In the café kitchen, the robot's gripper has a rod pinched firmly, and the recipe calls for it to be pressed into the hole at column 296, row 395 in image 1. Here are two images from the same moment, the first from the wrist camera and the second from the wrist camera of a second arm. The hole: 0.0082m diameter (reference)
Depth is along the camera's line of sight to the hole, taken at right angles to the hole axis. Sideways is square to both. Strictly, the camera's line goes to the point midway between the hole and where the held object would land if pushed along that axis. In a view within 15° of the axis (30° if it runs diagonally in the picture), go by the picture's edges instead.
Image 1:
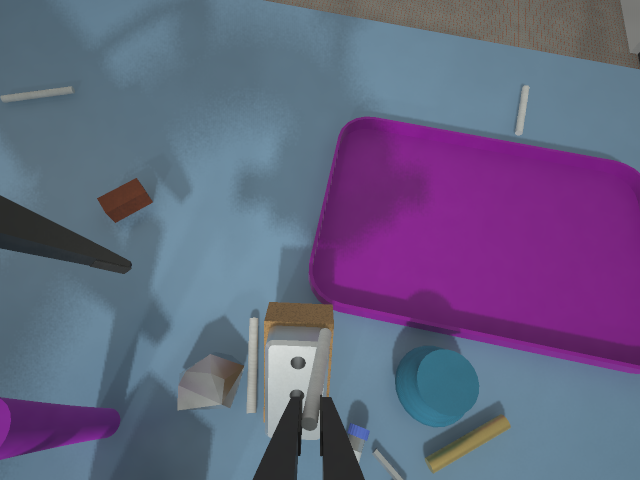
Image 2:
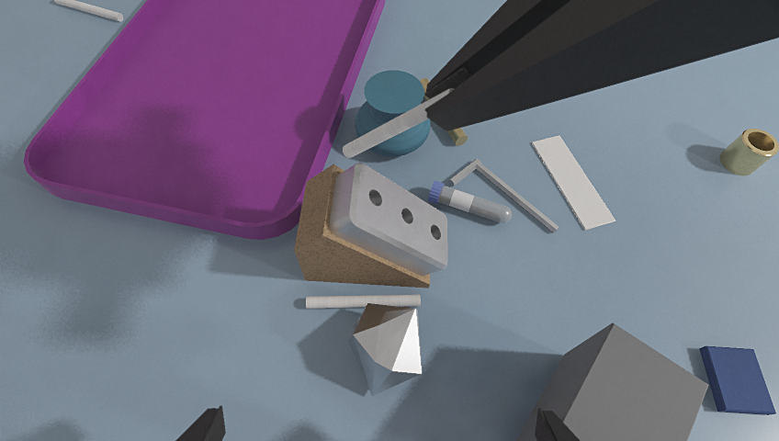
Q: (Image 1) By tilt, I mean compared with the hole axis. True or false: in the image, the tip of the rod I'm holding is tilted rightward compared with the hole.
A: True
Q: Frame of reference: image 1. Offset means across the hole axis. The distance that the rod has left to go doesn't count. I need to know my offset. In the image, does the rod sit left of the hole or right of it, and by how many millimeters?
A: Right of it, 14.1 mm
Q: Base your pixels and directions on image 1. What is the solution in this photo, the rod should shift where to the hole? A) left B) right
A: A
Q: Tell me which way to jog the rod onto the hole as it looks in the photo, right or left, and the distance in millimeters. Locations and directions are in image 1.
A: Left, 14.1 millimeters
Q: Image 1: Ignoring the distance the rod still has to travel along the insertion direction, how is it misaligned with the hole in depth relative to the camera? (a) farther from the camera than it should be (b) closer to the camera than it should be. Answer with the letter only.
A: b
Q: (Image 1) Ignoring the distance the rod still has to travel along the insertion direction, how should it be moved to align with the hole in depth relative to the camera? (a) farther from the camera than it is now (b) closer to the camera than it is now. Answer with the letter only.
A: a
